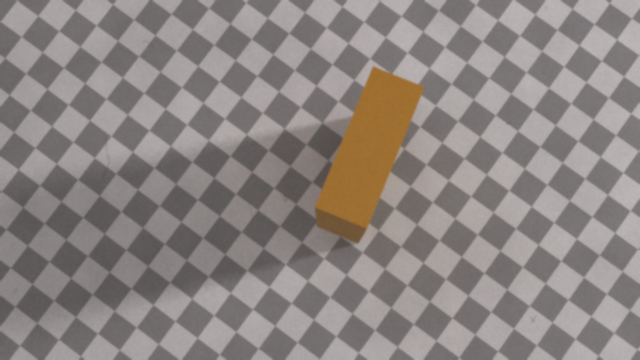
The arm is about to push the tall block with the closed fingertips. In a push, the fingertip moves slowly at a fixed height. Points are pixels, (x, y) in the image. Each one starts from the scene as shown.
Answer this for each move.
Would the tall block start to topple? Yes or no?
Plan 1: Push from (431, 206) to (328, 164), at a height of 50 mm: Yes
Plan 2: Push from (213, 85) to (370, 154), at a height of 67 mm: Yes
